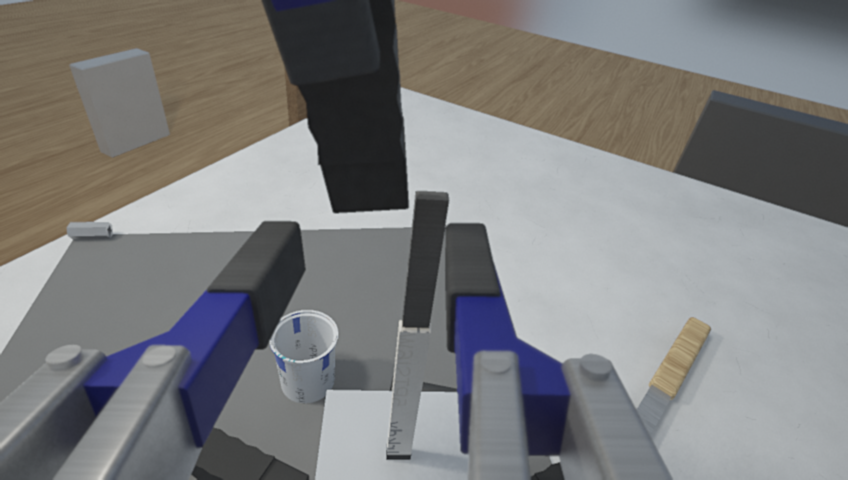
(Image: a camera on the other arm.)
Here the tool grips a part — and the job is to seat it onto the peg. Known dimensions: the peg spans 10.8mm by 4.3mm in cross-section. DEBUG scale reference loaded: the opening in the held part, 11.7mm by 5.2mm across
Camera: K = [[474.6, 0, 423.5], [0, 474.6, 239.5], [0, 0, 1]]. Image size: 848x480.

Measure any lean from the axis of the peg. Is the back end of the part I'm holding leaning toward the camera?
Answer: Yes.

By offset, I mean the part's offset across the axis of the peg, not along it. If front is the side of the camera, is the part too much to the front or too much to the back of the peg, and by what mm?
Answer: Too much to the front, 7.9 mm.

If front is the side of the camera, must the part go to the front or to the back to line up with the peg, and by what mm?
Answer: To the back, 7.9 mm.

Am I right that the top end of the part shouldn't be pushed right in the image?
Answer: No

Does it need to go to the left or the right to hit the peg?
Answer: right

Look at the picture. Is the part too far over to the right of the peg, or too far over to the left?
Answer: left
